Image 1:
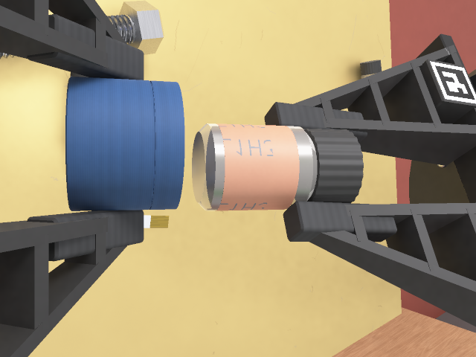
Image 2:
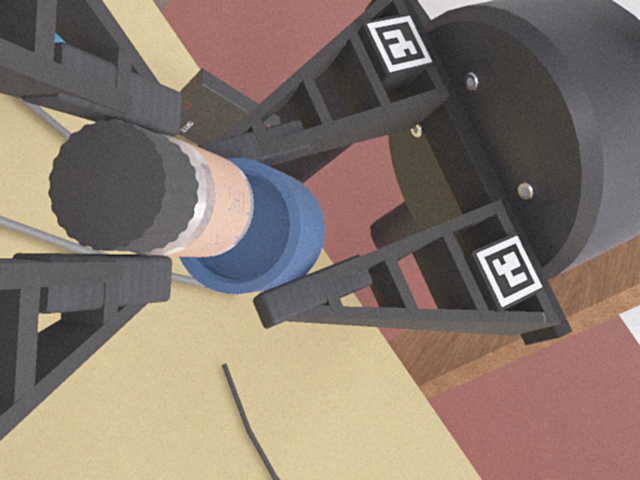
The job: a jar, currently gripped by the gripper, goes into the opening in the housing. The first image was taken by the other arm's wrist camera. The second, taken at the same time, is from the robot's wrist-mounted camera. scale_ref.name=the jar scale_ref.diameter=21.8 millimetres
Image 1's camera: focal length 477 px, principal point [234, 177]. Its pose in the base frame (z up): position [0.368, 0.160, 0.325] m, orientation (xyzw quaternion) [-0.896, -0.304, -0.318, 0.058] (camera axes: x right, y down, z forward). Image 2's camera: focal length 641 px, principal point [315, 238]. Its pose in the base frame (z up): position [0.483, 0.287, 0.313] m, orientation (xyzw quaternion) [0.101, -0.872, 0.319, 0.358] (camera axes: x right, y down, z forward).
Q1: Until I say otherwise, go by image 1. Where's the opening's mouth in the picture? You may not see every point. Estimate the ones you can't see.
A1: [174, 146]
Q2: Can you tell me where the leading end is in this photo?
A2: [198, 167]
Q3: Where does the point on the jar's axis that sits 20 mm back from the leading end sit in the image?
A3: [273, 167]
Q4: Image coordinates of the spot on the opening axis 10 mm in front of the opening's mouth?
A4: [214, 146]
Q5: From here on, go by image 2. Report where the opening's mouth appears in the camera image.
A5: [234, 225]
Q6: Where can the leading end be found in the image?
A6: [209, 206]
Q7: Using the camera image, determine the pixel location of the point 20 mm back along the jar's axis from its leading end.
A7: [166, 197]
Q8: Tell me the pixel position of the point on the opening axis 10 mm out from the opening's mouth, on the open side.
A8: [217, 223]
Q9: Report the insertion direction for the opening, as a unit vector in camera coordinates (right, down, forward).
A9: [0.24, 0.04, 0.97]
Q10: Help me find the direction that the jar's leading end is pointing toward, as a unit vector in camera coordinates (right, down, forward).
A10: [0.24, 0.04, 0.97]
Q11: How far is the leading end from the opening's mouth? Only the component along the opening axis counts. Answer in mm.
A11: 6.0 mm
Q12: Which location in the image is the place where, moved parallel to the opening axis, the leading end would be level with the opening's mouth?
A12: [219, 208]
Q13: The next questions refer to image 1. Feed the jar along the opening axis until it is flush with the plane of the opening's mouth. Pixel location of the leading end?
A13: [173, 167]
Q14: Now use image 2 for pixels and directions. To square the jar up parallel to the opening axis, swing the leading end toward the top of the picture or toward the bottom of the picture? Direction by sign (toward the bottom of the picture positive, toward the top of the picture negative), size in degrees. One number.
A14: 0
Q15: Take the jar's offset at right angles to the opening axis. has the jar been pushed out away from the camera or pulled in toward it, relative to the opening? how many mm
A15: pushed out away from the camera, 4.2 mm
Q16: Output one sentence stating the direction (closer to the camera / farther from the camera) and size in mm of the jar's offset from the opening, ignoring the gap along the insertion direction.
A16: The jar is 4.2 mm farther from the camera.
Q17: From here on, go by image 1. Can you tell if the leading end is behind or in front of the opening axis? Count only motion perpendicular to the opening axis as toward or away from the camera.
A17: Behind
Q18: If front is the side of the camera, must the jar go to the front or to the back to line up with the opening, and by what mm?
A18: To the front, 1.4 mm.
